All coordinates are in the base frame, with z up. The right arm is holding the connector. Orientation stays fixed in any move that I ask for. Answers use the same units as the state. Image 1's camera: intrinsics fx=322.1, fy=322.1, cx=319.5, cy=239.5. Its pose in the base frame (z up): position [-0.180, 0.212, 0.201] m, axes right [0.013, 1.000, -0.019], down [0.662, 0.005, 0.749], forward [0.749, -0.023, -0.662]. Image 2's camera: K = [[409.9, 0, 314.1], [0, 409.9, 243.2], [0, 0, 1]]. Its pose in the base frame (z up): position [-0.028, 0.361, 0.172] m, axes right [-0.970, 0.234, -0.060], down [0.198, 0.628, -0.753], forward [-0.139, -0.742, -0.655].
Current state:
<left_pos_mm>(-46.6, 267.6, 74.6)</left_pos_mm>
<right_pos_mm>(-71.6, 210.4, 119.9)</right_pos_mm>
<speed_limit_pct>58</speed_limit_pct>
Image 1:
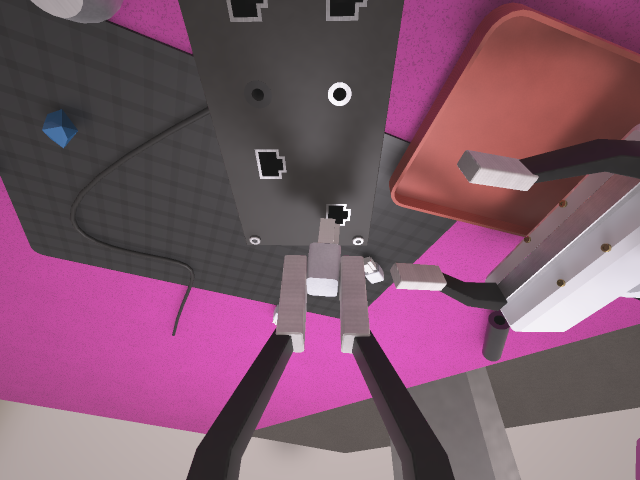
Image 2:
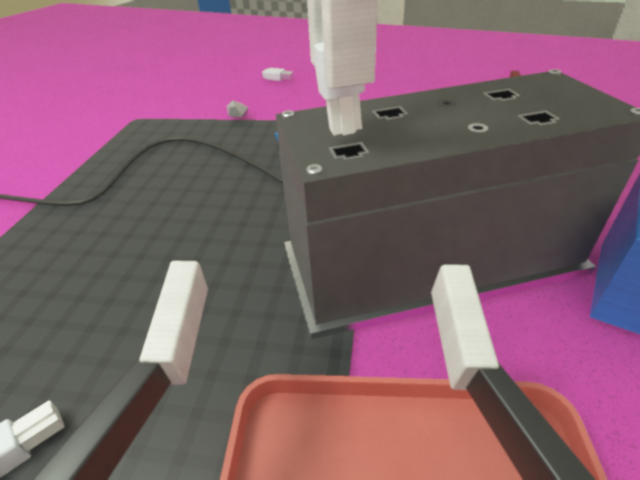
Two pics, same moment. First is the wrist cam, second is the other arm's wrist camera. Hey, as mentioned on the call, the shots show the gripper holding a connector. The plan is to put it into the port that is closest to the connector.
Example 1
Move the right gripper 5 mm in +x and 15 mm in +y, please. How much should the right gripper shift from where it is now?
(5.0, 15.0, 0.0)
